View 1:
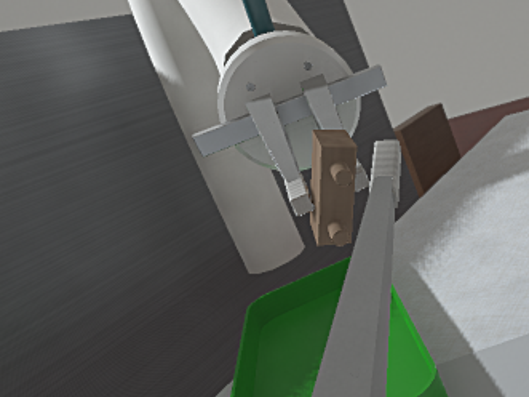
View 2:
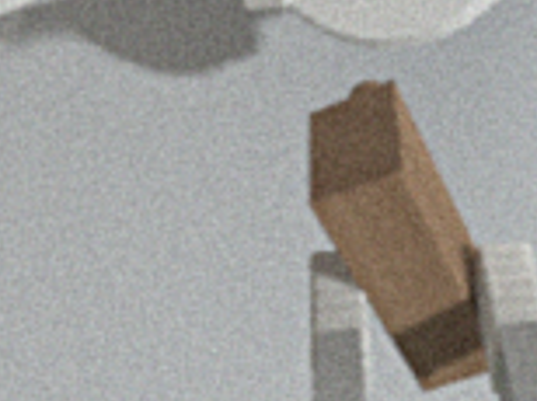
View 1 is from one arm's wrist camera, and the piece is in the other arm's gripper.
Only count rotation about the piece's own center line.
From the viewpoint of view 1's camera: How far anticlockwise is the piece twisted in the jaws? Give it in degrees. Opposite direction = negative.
-23
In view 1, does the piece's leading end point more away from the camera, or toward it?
Toward
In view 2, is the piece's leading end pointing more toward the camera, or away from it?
Away
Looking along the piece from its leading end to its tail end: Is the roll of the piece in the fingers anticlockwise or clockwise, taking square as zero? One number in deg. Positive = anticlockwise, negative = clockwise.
-23
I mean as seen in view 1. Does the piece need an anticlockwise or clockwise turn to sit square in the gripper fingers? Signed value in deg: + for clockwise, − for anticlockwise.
-23
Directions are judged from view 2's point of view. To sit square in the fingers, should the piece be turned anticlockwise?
No
